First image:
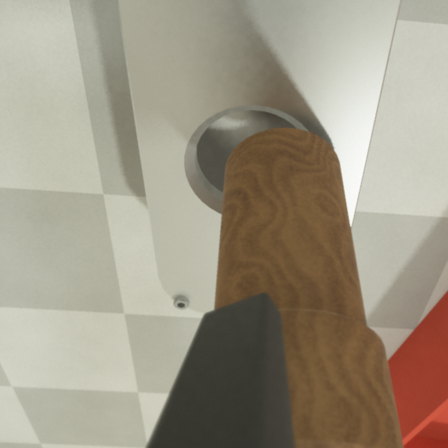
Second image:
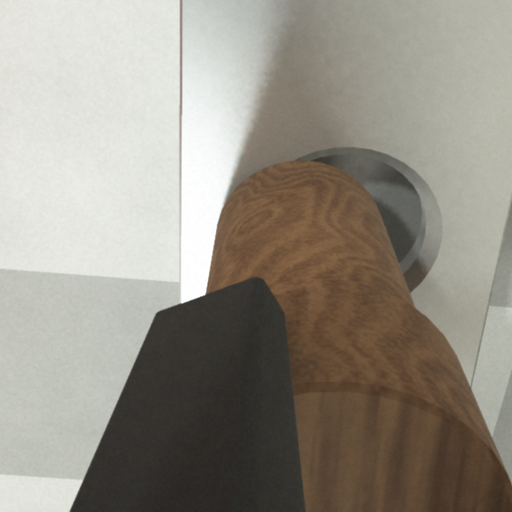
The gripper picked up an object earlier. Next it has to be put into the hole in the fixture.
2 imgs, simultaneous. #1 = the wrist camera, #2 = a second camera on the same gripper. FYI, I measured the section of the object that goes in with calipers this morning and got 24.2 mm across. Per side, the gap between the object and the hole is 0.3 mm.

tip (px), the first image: (282, 175)
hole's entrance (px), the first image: (252, 168)
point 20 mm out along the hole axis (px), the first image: (250, 230)
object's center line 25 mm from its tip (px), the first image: (286, 272)
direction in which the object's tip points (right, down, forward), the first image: [0.00, -0.75, 0.66]
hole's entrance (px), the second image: (342, 237)
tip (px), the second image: (299, 241)
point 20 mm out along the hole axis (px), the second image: (357, 321)
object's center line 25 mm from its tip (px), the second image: (308, 328)
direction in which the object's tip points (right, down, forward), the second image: [0.01, -0.31, 0.95]
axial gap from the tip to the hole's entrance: 2 mm
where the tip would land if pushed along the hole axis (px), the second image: (299, 234)
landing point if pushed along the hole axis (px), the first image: (282, 170)
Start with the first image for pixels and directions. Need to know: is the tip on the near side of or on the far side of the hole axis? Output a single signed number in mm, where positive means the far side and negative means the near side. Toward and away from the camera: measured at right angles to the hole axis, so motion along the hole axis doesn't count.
0
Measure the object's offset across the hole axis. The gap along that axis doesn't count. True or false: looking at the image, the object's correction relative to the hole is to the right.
False
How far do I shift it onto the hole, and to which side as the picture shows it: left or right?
6 mm to the left
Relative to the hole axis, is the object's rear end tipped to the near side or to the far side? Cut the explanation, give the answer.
far side
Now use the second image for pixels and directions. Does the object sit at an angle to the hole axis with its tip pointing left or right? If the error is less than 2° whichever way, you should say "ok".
ok
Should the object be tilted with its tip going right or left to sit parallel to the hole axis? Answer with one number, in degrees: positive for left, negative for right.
-1
